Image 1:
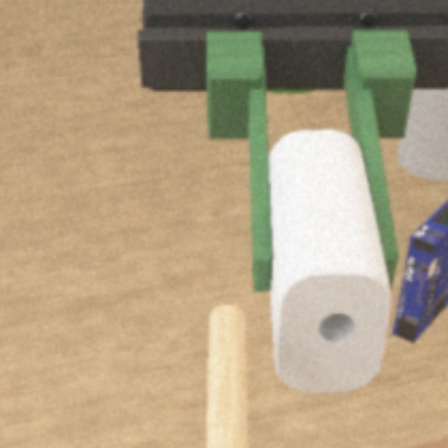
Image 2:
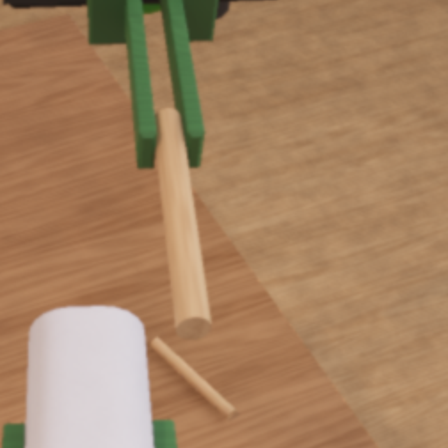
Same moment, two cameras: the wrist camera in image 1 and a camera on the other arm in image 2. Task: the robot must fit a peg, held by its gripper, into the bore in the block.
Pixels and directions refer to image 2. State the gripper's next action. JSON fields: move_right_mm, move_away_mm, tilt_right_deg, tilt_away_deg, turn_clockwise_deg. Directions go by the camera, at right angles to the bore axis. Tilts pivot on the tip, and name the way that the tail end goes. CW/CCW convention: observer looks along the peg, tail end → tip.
{"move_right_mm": -22.8, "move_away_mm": 1.7, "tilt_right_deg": 0, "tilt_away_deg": 0, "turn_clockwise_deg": 0}
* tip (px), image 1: (227, 319)
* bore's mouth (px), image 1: (337, 327)
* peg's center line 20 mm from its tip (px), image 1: (227, 384)
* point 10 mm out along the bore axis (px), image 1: (341, 359)
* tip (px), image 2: (193, 328)
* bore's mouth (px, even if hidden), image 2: (82, 349)
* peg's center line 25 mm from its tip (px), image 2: (182, 242)
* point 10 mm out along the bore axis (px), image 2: (81, 313)
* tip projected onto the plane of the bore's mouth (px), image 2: (194, 335)
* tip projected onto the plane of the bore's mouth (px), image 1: (227, 313)
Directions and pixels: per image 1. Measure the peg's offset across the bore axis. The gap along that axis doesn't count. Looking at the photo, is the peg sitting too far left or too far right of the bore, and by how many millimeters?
Too far left, 22 mm
